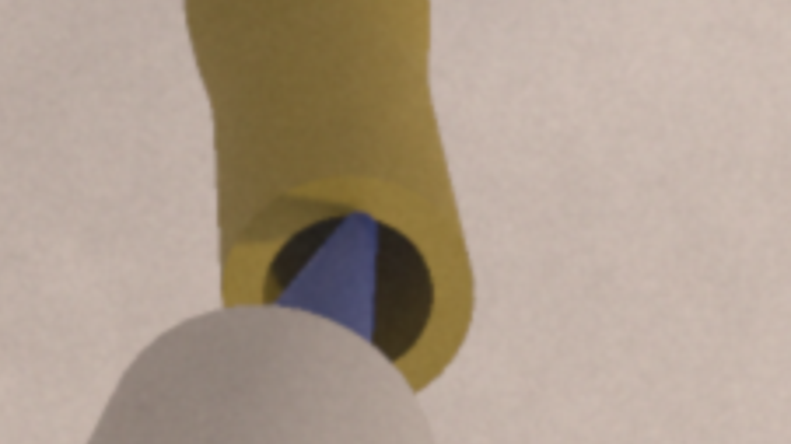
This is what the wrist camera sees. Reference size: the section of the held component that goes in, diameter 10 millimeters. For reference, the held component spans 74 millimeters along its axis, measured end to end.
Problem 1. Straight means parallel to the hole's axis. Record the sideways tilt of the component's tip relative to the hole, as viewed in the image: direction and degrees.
Right, 10.7°
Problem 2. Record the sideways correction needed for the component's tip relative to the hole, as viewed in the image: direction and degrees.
Left, 10.7°
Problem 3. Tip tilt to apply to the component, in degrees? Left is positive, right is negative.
+10.7°
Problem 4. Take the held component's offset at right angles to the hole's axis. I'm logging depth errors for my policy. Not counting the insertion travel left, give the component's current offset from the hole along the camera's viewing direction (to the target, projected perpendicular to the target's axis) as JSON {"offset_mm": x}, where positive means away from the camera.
{"offset_mm": -4.9}
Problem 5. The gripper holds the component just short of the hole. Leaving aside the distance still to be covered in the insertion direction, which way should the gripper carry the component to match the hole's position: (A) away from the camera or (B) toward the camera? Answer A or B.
A
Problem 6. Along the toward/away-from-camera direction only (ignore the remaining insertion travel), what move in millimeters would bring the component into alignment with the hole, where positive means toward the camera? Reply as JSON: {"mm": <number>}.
{"mm": -4.9}
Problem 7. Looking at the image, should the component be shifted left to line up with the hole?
Yes
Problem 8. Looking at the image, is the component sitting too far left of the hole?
No
